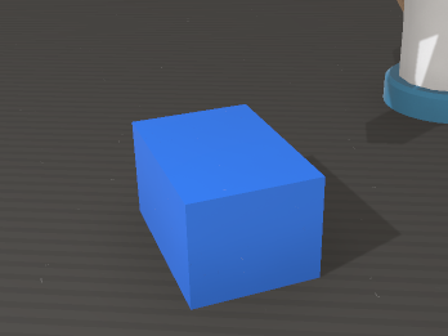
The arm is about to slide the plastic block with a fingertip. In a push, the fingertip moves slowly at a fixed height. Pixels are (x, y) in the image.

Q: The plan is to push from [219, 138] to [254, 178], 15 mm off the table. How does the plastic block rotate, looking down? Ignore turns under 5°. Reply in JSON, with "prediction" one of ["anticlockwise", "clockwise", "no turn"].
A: {"prediction": "clockwise"}
